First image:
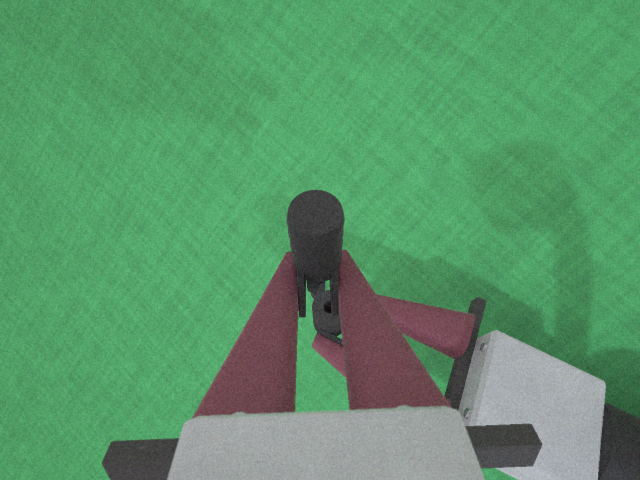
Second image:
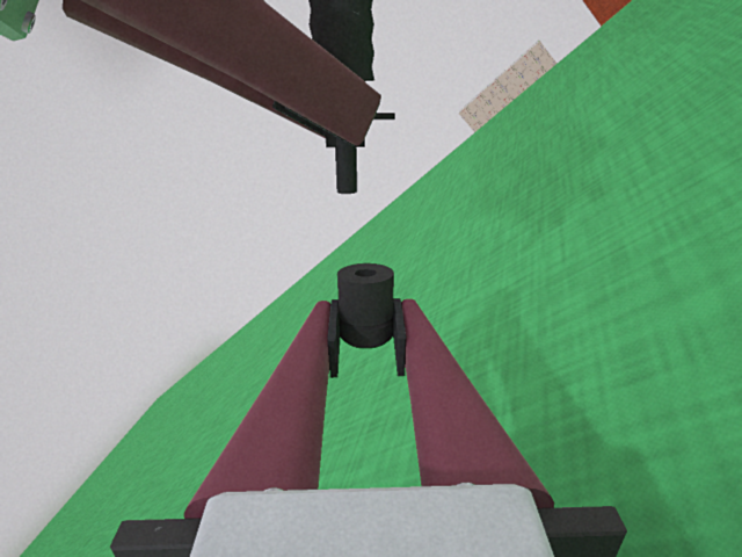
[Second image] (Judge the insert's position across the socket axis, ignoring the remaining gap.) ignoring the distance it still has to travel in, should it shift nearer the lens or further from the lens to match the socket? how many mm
nearer the lens, 4 mm
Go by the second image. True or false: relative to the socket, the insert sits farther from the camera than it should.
True
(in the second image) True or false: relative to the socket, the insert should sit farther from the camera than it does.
False
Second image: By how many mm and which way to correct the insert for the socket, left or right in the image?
5 mm right
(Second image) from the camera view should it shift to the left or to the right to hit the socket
to the right
